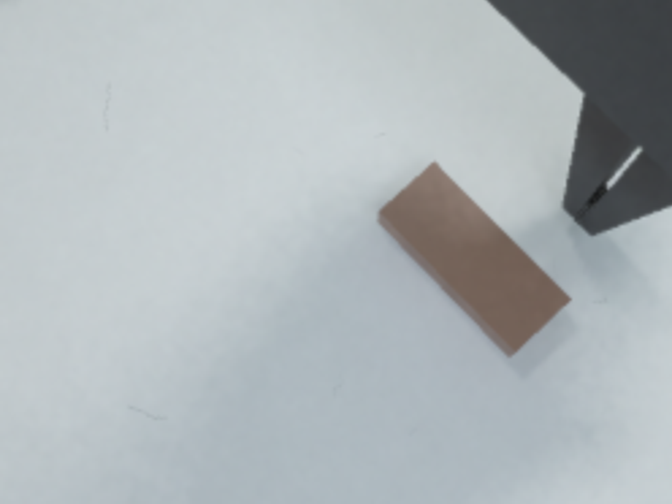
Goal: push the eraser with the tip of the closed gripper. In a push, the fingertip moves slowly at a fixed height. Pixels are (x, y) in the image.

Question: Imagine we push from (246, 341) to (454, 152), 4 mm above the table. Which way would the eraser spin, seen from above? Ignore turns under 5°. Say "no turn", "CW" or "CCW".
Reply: CW
